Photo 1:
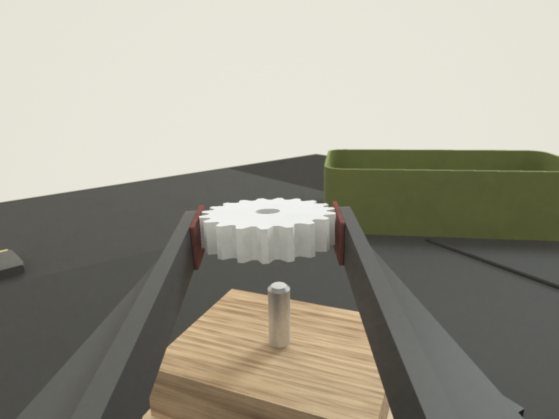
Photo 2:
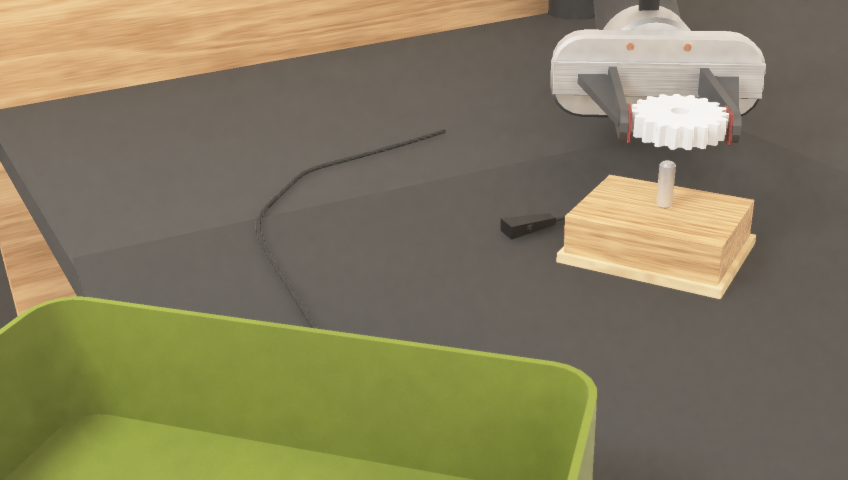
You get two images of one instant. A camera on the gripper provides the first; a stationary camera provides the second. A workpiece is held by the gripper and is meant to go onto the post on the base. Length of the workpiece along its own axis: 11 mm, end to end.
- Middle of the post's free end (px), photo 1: [278, 285]
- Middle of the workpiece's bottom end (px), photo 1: [268, 240]
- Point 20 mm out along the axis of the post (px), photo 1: [277, 233]
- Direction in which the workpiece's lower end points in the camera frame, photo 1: [0.03, 0.98, 0.21]
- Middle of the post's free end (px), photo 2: [667, 162]
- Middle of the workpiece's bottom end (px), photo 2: [677, 130]
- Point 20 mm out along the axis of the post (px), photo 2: [671, 124]
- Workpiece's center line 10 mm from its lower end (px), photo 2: [679, 112]
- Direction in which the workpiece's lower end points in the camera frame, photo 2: [0.02, 0.87, 0.49]
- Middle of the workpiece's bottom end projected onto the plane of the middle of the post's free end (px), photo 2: [674, 162]
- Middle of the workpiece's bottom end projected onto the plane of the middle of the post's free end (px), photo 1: [269, 284]

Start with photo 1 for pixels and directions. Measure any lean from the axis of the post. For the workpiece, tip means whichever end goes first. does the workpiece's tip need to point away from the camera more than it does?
yes

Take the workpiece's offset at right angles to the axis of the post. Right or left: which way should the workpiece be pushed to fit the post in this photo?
It should be pushed to the right.

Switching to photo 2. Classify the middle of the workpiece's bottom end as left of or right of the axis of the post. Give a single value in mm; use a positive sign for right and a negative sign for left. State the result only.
3.2

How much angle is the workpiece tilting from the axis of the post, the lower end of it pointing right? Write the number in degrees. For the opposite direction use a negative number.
-1.4

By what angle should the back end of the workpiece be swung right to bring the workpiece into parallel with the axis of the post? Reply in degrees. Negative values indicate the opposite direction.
-1.4

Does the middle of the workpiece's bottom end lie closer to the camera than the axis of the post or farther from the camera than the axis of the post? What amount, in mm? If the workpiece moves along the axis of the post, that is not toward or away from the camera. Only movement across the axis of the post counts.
Closer, 0.1 mm
